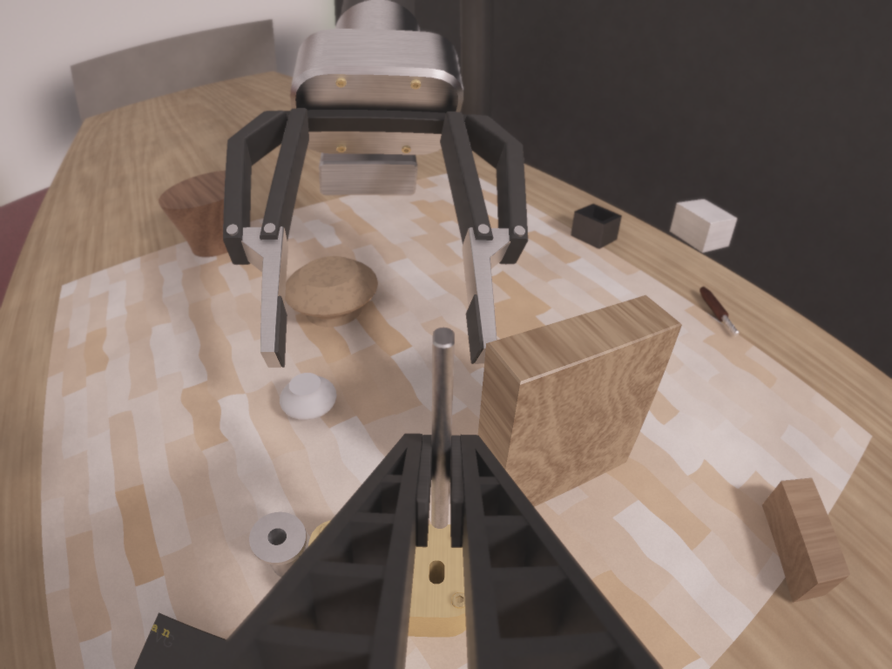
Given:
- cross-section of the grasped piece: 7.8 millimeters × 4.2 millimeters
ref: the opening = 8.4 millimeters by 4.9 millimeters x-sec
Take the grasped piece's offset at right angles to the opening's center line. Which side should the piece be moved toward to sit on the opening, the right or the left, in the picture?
left
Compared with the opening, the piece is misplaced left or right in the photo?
Right
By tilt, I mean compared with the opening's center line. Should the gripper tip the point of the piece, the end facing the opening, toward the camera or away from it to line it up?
Away from it
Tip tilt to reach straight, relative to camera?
9.8° away from the camera.
